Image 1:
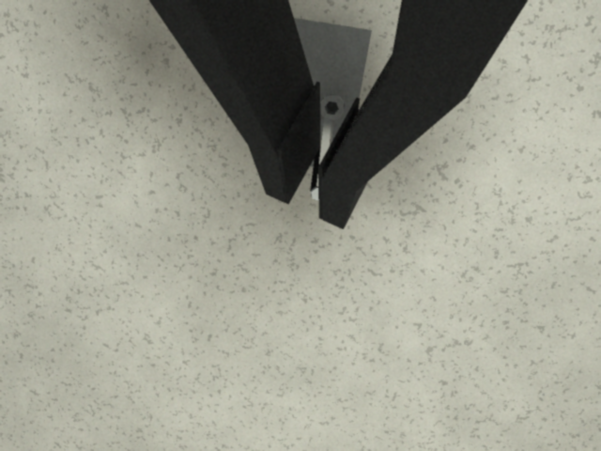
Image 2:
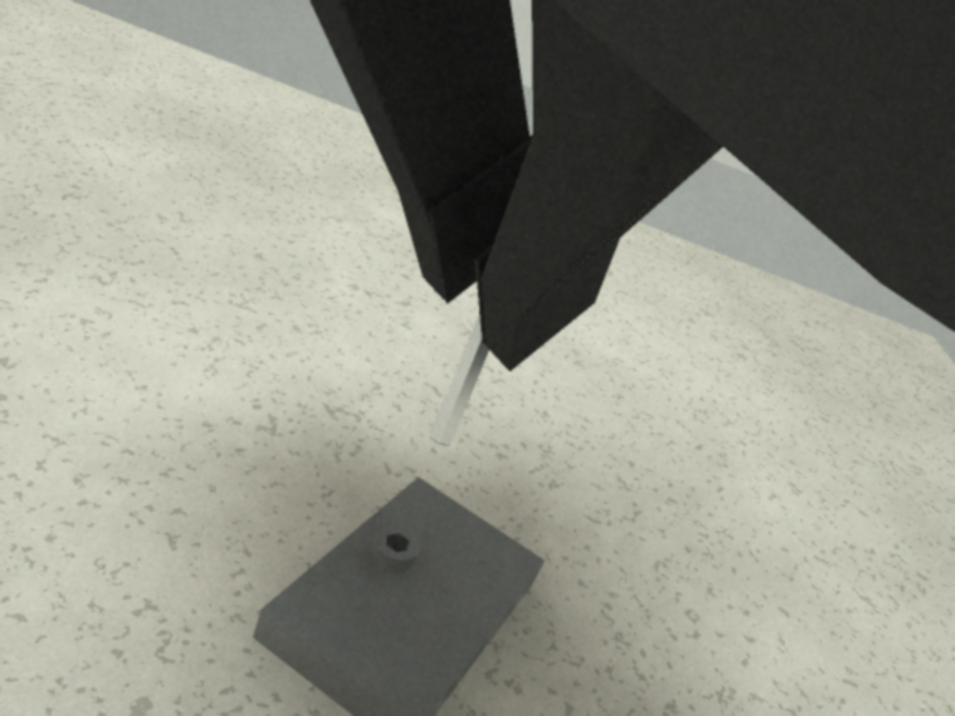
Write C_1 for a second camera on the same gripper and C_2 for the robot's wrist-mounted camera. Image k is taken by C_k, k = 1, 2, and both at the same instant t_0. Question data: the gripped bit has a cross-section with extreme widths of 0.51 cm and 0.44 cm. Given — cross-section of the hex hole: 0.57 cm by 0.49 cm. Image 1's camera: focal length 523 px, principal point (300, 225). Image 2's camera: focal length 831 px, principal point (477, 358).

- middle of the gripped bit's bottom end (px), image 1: (325, 123)
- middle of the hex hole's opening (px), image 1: (331, 108)
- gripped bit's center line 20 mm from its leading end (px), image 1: (323, 151)
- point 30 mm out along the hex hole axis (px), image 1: (325, 122)
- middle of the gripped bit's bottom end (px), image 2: (440, 439)
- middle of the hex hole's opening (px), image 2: (397, 542)
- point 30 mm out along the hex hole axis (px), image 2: (442, 432)
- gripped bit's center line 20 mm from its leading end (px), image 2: (477, 346)
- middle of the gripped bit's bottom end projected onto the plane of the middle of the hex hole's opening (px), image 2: (399, 540)
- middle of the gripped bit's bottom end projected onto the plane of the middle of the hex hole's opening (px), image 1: (331, 110)
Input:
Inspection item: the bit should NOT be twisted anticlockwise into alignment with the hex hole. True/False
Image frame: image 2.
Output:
False
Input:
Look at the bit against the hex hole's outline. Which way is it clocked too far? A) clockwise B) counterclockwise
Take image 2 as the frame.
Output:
A
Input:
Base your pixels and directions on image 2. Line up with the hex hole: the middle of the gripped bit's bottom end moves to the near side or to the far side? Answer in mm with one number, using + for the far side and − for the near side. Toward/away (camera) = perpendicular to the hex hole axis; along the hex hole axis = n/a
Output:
-1
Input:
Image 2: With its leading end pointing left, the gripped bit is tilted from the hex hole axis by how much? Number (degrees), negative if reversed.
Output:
0
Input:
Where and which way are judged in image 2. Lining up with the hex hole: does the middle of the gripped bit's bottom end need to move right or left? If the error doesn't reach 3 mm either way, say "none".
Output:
none
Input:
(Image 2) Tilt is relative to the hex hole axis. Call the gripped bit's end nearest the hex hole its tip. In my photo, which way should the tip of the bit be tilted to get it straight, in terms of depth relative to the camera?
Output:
Away from the camera
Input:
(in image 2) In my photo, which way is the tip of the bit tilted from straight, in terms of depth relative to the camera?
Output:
Toward the camera
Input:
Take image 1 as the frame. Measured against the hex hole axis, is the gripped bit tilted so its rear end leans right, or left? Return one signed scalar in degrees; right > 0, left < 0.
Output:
2
